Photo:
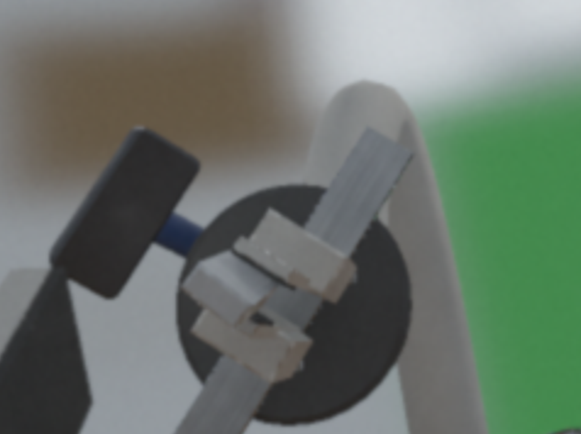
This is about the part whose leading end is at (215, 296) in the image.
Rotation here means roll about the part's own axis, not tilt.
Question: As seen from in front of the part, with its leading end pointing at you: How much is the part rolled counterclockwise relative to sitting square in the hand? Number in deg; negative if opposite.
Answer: -6
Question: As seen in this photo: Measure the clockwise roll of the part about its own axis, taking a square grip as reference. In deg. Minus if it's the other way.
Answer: 6
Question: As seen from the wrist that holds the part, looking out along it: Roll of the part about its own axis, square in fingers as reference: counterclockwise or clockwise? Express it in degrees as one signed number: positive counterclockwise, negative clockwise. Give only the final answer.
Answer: 6
